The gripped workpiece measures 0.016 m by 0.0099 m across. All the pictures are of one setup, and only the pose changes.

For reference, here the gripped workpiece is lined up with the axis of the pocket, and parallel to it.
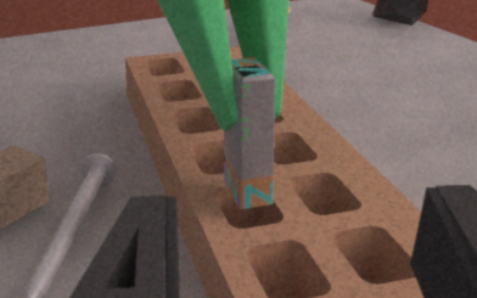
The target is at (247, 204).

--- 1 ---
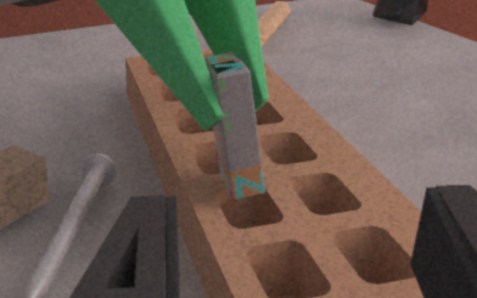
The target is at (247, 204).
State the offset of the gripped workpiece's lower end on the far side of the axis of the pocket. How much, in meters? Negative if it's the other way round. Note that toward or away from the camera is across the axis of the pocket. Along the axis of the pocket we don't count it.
0.0054

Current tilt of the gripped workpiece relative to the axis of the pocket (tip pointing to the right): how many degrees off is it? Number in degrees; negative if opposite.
7

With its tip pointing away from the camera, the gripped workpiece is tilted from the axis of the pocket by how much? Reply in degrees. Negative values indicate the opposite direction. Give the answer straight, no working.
2

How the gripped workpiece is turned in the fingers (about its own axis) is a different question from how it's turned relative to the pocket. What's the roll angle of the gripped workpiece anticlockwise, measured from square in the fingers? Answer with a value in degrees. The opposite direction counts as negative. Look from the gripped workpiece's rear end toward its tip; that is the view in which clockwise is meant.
-16

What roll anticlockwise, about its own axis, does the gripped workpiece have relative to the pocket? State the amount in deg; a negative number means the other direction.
-3

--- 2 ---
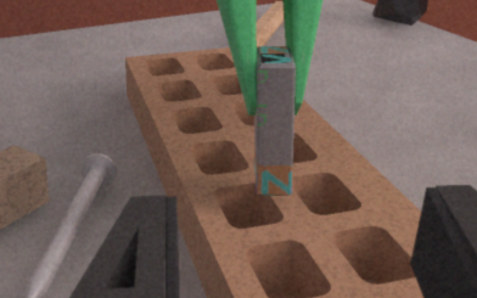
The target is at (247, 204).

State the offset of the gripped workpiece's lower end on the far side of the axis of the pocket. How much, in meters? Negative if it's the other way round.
0.0023

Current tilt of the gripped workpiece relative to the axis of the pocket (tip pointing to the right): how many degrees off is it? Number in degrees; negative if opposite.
0

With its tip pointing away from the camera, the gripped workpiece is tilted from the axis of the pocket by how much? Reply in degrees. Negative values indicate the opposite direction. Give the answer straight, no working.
0

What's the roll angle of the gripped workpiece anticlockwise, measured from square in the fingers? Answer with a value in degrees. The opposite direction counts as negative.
0

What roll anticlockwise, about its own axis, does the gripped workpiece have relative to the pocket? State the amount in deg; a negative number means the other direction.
-17

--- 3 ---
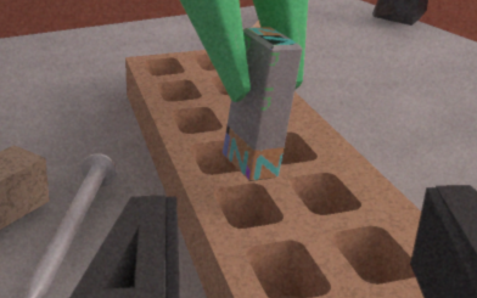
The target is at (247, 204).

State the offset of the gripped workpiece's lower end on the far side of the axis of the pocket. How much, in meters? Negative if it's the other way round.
-0.0010

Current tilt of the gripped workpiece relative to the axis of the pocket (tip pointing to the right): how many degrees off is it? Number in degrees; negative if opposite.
-8

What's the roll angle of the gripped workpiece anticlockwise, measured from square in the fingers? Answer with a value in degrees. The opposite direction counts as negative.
11

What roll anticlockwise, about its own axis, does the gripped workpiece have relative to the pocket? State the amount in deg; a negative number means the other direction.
11

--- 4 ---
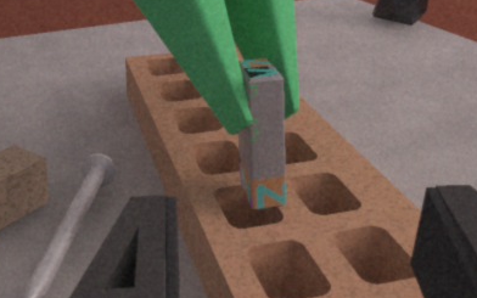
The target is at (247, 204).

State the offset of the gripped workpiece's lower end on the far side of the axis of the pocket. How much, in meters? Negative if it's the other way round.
0.0012

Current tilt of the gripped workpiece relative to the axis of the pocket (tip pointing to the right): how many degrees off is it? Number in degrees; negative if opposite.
2

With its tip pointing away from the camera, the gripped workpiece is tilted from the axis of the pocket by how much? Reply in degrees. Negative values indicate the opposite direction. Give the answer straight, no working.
0

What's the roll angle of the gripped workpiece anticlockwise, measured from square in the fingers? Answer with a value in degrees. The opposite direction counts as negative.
-17

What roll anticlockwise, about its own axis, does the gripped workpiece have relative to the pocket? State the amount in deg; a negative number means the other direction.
-5

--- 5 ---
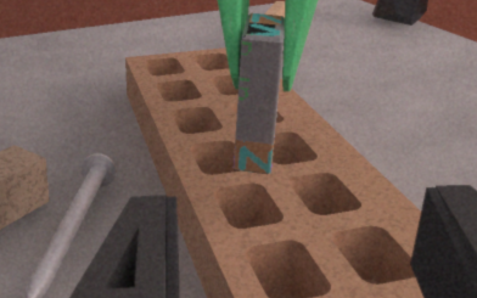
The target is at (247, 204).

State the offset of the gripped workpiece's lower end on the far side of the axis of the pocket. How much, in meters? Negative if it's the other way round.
-0.0065

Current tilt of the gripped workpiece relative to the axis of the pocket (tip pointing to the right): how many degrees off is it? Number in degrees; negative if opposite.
-3

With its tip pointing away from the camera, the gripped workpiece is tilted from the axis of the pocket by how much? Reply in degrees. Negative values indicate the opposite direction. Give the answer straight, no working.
6

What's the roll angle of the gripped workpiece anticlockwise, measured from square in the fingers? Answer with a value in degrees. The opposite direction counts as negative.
0

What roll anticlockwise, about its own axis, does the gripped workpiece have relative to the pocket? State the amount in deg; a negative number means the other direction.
-24

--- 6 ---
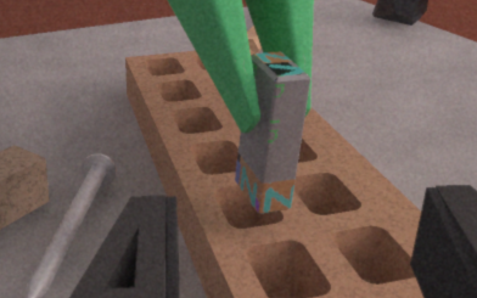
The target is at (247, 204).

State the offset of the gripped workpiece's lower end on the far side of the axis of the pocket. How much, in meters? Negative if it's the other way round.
-0.0097

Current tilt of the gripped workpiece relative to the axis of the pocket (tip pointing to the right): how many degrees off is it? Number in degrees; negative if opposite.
-6

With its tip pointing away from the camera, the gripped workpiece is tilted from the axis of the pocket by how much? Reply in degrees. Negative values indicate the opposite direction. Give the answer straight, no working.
3

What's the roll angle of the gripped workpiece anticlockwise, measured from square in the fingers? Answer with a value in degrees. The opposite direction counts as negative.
6

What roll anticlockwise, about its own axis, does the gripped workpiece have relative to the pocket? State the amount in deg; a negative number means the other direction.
6

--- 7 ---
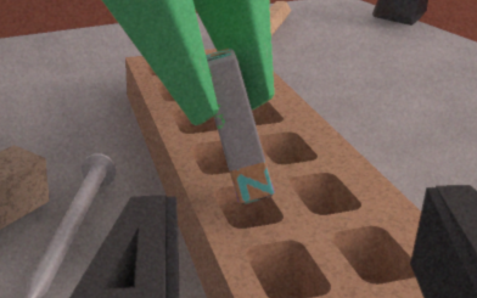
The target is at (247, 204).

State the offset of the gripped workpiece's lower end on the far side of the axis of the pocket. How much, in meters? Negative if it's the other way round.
-0.0069

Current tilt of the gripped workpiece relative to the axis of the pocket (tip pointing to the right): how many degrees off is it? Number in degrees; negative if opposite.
16

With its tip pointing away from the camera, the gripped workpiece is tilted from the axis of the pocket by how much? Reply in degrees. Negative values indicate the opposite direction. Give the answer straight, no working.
-10

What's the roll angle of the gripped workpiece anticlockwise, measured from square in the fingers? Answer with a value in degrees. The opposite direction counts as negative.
-31

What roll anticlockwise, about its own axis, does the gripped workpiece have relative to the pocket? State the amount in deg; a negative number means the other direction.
-13
